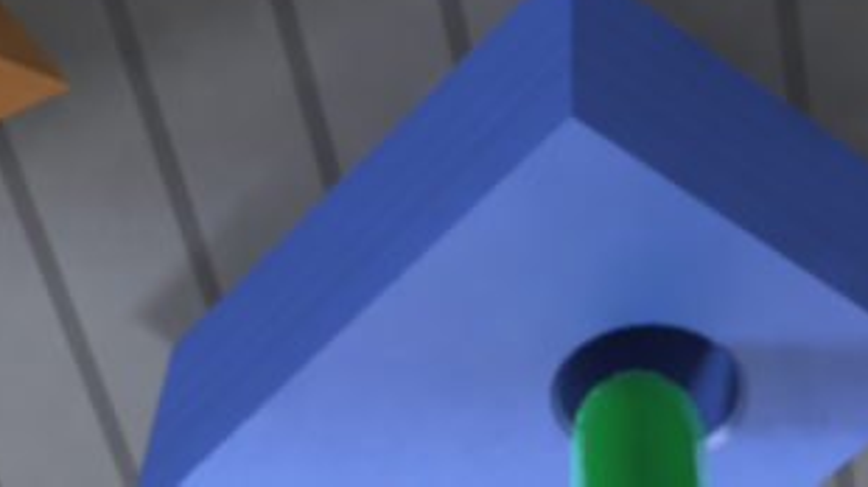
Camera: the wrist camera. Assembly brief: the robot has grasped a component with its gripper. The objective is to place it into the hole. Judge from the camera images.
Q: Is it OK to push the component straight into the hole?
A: Yes. It's lined up and straight, so guide it straight in.
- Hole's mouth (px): [649, 397]
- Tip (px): [636, 390]
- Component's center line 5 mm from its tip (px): [639, 449]
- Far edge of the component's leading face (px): [637, 410]
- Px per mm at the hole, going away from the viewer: 10.3
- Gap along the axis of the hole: 0 mm
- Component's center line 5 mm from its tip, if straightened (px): [638, 449]
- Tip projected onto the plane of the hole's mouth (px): [636, 388]
